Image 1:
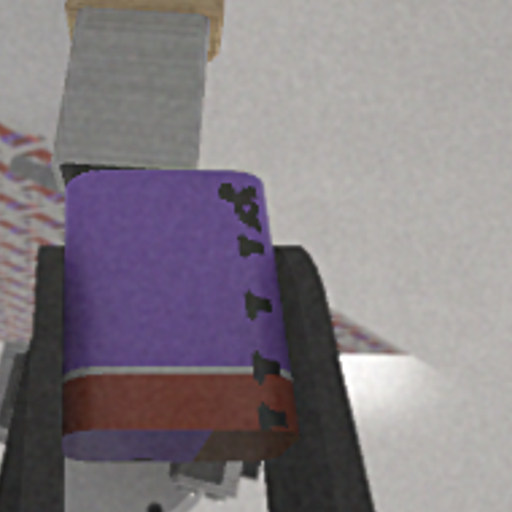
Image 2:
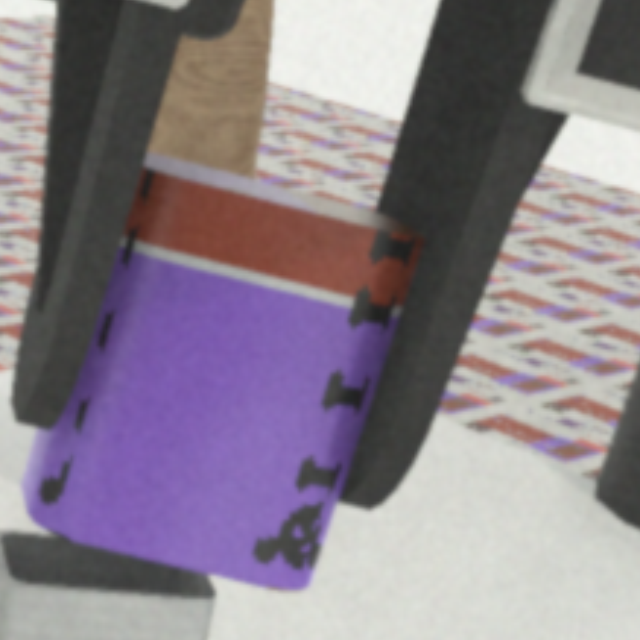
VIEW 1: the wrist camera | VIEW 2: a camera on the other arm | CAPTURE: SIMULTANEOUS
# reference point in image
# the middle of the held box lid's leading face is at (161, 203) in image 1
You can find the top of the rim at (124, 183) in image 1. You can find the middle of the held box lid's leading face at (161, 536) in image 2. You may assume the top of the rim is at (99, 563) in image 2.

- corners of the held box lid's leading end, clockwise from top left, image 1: (64, 168), (271, 168), (244, 233), (66, 233)
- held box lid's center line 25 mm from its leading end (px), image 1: (174, 426)
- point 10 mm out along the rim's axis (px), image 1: (113, 264)
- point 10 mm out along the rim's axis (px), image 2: (119, 442)
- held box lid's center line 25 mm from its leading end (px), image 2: (258, 218)
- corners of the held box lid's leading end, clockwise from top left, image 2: (16, 476), (280, 541), (318, 602), (29, 531)
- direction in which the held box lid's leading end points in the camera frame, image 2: [-0.25, 0.92, 0.31]
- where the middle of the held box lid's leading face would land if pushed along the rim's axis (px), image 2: (156, 564)
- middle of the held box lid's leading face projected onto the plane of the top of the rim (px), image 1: (162, 185)

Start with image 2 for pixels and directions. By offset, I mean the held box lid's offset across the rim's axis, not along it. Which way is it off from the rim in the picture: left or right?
Right

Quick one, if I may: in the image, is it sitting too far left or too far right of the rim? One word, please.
right

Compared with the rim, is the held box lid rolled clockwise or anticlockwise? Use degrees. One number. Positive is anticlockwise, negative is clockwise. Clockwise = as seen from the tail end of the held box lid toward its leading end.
-5

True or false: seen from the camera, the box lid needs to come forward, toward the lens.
True

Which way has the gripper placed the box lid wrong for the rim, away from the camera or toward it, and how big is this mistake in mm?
Away from the camera, 1.7 mm.

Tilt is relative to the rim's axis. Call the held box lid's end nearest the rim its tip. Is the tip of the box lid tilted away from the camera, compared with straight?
No

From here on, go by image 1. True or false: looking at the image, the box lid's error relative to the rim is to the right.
True

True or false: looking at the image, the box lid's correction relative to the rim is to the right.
False

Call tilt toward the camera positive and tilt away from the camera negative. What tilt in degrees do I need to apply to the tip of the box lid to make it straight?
+7°
